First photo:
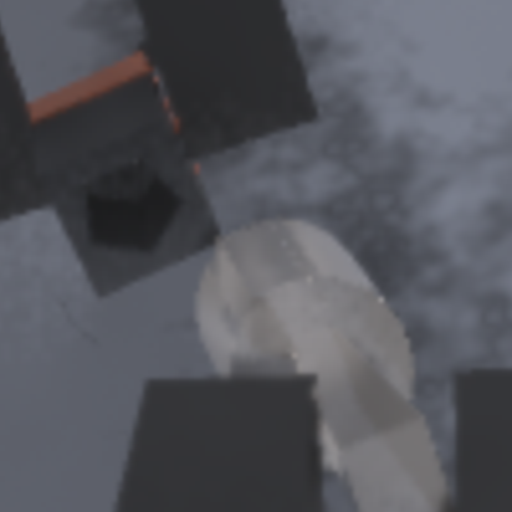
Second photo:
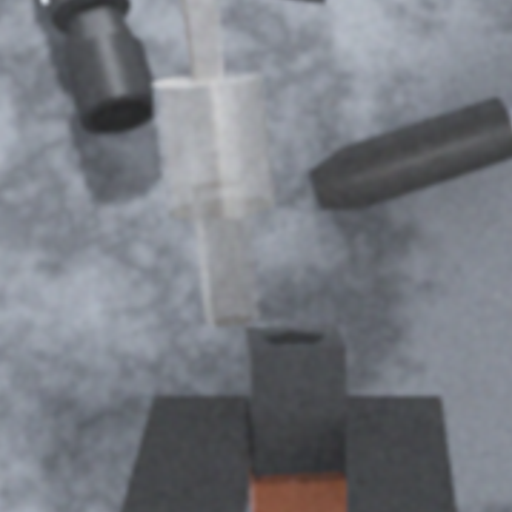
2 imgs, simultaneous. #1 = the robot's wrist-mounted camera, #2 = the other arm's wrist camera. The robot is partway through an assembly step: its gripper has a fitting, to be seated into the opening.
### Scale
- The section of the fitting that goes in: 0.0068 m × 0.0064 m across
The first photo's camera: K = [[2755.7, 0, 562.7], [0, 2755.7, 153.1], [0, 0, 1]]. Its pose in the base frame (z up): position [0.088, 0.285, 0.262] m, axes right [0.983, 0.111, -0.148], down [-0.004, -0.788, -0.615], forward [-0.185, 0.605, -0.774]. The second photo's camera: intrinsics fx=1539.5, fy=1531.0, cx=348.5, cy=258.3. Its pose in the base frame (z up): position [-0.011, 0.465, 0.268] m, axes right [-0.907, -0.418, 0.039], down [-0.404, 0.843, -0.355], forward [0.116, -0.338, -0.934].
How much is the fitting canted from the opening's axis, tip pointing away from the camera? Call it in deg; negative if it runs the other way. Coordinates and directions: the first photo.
1

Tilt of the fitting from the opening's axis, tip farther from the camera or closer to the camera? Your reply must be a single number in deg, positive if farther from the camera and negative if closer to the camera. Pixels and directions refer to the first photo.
1

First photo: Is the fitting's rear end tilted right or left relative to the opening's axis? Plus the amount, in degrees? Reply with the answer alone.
right, 3°

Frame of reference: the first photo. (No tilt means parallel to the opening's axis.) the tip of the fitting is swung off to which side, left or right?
left

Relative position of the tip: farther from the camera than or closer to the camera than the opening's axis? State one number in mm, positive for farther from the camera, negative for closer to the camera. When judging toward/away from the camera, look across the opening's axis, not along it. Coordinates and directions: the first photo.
7.2
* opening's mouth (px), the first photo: (131, 208)
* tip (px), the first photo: (252, 259)
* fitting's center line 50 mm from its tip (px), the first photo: (380, 467)
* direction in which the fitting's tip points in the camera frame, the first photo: [-0.27, -0.23, 0.93]
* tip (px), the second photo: (231, 321)
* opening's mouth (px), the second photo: (293, 336)
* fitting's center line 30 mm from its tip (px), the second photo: (208, 81)
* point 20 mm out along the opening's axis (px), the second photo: (289, 172)
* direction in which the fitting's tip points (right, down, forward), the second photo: [0.08, 0.97, 0.21]
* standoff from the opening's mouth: 0.3 mm
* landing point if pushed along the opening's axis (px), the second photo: (231, 323)
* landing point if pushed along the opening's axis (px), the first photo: (252, 258)

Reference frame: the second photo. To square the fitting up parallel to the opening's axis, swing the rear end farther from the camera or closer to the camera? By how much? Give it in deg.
farther, 1°
